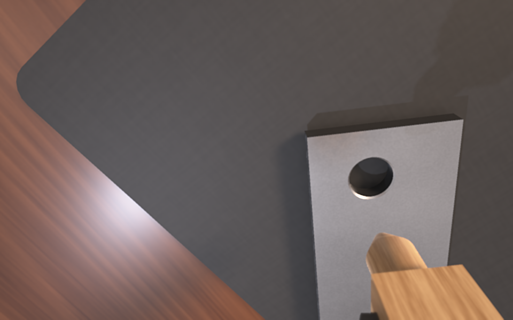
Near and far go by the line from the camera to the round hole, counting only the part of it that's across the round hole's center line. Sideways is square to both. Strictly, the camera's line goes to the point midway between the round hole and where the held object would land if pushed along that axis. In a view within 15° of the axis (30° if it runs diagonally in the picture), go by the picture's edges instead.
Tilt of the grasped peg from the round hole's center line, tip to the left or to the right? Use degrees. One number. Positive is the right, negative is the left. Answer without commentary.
0
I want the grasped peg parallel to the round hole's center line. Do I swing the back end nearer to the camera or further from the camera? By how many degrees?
0°
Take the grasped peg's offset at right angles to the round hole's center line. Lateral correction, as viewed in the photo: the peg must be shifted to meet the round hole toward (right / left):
Right
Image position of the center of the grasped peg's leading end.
(381, 238)
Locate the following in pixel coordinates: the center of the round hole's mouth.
(371, 178)
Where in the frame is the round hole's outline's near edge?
(362, 161)
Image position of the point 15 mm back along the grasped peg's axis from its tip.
(403, 281)
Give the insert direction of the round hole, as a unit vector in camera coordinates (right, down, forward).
[-0.01, -0.42, 0.91]
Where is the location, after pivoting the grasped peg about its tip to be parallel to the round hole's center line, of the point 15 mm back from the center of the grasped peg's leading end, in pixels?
(403, 281)
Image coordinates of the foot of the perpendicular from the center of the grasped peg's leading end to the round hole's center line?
(405, 232)
